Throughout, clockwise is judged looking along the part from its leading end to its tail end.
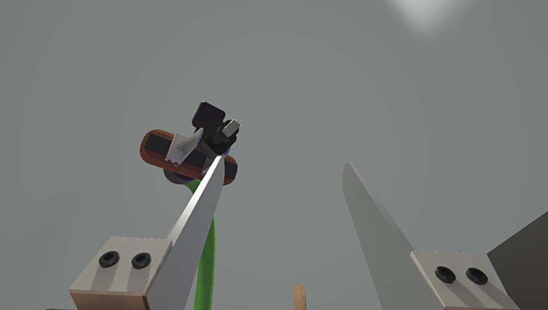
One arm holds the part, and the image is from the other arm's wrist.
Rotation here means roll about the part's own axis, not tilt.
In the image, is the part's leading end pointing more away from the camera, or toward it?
Toward

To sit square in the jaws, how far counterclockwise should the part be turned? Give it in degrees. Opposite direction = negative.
+26

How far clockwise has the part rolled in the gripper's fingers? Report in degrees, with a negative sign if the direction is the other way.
+26
